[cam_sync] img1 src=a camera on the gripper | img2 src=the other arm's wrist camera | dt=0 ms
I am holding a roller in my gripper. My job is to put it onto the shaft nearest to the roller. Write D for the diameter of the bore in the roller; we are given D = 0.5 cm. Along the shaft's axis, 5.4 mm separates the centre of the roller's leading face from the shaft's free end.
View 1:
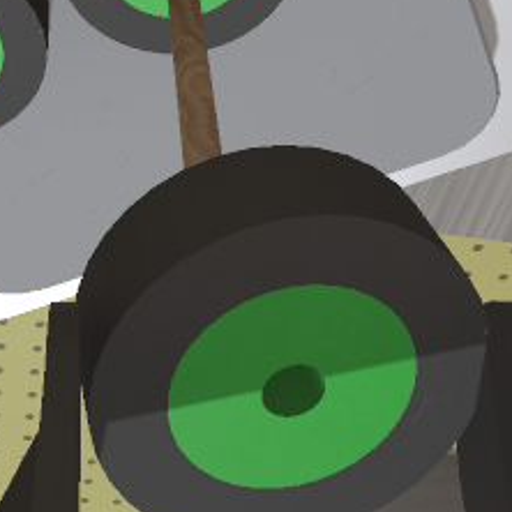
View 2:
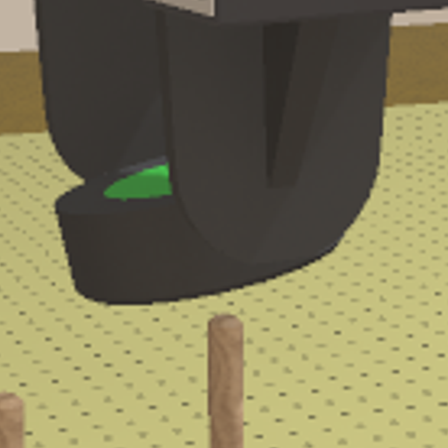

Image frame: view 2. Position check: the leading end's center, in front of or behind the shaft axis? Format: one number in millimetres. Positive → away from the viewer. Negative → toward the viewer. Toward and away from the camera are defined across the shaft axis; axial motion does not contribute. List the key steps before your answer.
View 2: leading end at (210, 263), shaft at (225, 317)
View 1: leading end at (255, 302), shaft at (214, 257)
Let g be the gap along the axis, d the offset away from view 2's camera, and s the offset to the right in view 2
s ≈ -1.6 mm
In view 2 it looks 5.9 mm out along the axis: 0.96 g + 0.29 d = 5.9
In view 1 it looks 3.0 mm across the axis (right is positive): 0.81 d - 0.58 s = 3.0
Solving: g = 5.4 mm, d = 2.6 mm
Final answer: +2.6
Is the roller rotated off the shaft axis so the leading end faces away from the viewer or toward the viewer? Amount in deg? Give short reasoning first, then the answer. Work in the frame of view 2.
If it were straight, the roller would be seen about 74° from end-on
It's seen about 77° from end-on
Its rear end leans 77 - 74 = 3° away from the viewer, so its leading end points toward the viewer
Final answer: 3° toward
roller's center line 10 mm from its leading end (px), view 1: (291, 386)
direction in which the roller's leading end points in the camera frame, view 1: [-0.15, -0.39, 0.91]
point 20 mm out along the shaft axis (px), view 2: (223, 141)
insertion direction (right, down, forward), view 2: [0.04, 0.99, 0.13]
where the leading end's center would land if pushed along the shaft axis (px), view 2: (210, 310)
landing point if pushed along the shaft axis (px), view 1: (248, 255)
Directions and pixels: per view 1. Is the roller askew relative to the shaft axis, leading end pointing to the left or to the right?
left
